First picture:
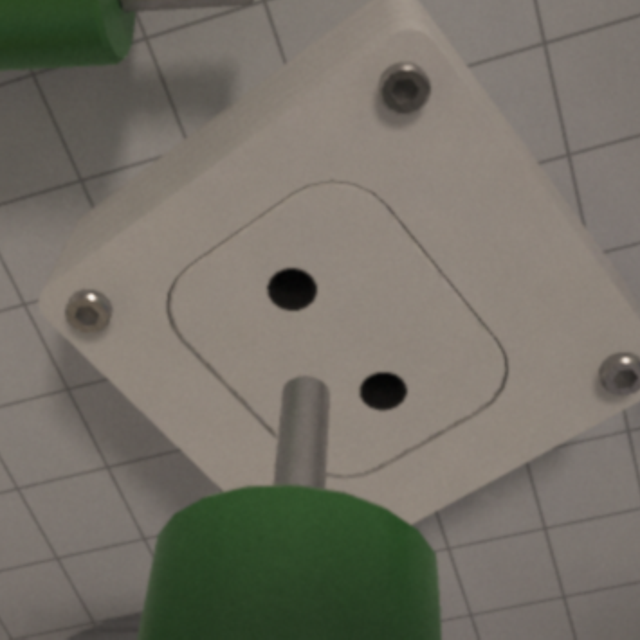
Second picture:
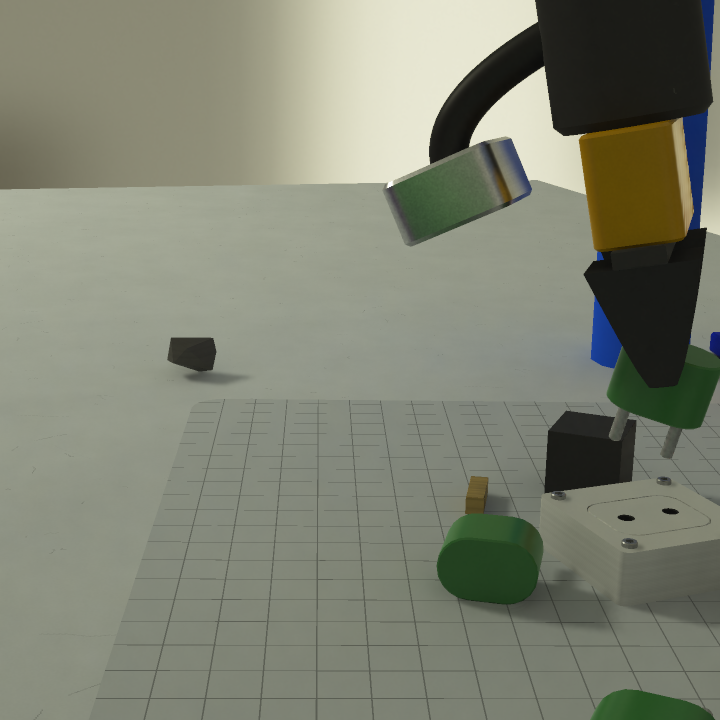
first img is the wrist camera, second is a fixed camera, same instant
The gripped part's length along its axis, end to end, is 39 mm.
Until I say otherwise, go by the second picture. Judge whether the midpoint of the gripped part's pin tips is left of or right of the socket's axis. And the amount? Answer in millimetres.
left, 5 mm
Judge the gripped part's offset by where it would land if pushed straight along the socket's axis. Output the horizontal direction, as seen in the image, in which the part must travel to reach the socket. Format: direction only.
right
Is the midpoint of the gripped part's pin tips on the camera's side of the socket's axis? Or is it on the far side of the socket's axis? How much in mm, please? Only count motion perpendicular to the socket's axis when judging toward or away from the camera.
camera's side, 4 mm
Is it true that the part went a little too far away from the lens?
No
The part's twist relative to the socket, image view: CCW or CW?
CW
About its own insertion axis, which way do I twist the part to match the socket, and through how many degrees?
Counterclockwise, through 38 degrees.
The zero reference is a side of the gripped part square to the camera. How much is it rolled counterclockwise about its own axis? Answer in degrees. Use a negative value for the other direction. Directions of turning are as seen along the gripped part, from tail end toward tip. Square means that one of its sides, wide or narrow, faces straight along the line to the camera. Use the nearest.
2
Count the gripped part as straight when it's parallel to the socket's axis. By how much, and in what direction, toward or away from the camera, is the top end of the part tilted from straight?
3° toward the camera
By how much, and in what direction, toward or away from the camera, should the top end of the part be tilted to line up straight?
3° away from the camera
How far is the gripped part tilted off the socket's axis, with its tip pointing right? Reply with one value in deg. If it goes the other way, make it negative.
-14
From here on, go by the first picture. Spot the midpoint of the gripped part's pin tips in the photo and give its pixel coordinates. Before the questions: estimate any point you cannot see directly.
(305, 450)
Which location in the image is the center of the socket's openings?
(338, 341)
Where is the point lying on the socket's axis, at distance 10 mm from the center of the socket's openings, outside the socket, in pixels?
(340, 390)
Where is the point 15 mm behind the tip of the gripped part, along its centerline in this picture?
(296, 593)
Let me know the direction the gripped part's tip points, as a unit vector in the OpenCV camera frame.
[0.09, -0.64, 0.77]
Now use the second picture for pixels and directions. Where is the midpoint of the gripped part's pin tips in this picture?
(639, 447)
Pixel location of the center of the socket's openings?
(648, 514)
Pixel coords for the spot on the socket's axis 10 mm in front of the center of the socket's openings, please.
(650, 488)
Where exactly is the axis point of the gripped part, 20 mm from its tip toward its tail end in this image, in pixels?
(657, 397)
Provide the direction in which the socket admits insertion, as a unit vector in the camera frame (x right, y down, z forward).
[-0.02, 0.97, 0.26]
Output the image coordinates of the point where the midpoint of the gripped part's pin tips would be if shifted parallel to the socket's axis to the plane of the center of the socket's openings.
(634, 516)
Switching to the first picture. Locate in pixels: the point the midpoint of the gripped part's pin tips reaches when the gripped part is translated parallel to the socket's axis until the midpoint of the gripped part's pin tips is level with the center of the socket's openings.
(307, 308)
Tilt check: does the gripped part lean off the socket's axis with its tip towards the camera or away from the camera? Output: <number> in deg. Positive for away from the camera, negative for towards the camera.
-14
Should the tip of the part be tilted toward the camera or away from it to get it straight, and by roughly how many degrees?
Away from the camera, 14°
